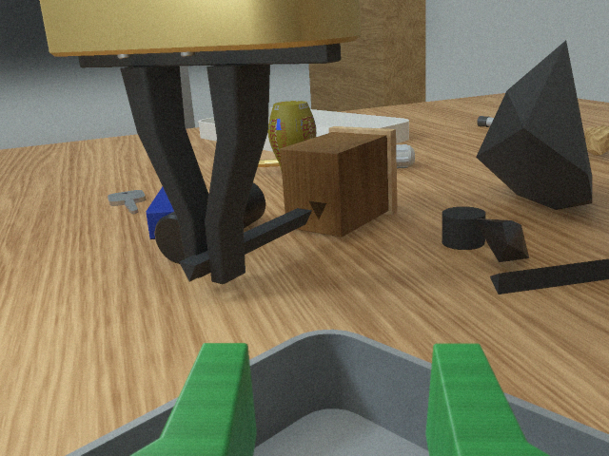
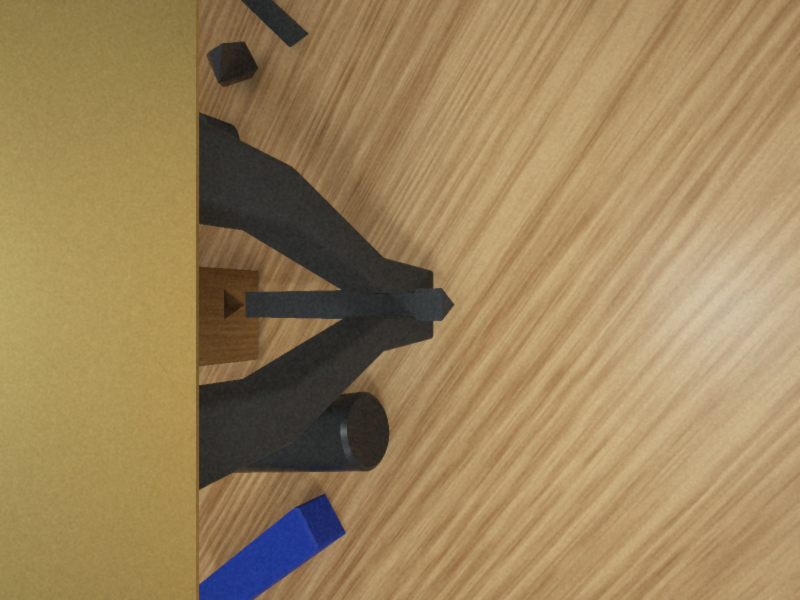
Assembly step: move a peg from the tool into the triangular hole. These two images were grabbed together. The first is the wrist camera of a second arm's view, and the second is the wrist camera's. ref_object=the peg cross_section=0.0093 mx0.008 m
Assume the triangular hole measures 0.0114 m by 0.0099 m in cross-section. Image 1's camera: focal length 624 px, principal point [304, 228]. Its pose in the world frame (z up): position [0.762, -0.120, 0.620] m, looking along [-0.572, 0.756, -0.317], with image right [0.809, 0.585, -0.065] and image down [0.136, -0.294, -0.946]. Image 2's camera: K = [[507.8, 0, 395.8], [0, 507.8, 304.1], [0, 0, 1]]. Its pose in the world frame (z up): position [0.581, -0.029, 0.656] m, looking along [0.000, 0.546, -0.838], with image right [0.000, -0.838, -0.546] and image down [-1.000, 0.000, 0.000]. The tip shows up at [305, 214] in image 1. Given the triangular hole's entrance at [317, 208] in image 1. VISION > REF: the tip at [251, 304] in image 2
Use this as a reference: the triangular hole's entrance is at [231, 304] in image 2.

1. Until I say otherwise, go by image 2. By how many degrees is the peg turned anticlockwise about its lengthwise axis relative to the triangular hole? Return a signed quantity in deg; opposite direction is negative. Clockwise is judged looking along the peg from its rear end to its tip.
0
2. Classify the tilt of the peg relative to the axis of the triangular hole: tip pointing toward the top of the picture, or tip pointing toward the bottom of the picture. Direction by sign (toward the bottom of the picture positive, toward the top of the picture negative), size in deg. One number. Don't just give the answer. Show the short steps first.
Tip at [251, 304]
50 mm back along its center line: [358, 304]
If it were straight, that would be at [358, 304]
The difference has a component of 0.0 px toward the top of the picture
At about 3.14 px/mm, that's 0.0 / 3.14 = 0.0 mm
Its rear end leans asin(0.0 / 50) = 0° that way
Final answer: 0
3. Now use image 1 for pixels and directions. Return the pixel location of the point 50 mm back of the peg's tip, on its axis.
[239, 245]
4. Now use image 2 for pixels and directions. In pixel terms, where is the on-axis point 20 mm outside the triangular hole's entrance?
[267, 304]
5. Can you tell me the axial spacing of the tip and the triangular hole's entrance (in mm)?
11.2 mm
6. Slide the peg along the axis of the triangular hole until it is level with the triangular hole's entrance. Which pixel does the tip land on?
[231, 304]
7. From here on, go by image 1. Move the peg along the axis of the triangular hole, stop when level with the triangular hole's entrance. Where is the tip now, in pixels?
[317, 208]
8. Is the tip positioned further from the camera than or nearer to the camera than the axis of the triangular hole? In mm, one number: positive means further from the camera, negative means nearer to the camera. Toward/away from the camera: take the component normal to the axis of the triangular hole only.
0.0
